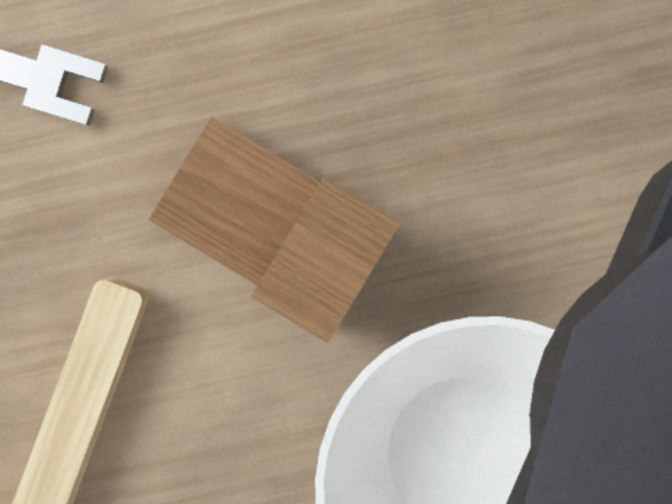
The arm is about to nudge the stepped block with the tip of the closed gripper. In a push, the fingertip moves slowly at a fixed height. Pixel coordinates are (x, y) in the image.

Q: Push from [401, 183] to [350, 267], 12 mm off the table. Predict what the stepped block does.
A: It slides, and turns clockwise by about 25° (seen from above).
